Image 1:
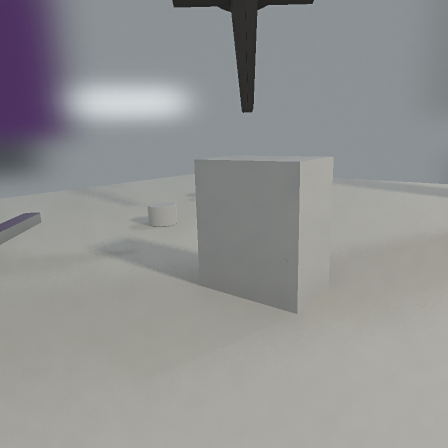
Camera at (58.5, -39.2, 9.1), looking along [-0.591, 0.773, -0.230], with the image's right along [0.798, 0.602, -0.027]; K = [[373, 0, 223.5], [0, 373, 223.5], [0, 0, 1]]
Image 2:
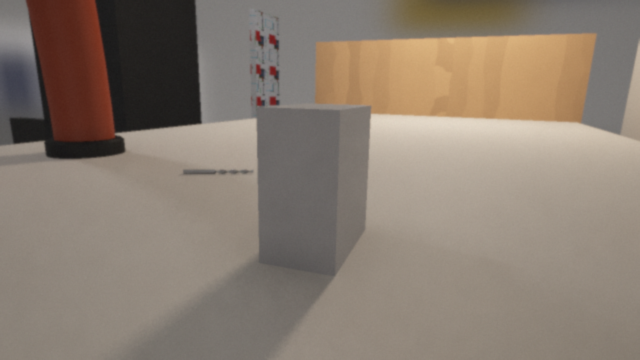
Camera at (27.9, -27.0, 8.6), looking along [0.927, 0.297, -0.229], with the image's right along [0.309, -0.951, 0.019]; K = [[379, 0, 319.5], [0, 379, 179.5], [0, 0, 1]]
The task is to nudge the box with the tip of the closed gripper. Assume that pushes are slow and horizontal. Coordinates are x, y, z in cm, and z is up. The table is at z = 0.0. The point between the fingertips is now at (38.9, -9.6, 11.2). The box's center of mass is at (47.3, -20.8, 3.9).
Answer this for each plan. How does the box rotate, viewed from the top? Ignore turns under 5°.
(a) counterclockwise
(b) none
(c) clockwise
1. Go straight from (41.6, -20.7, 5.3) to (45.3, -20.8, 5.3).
b
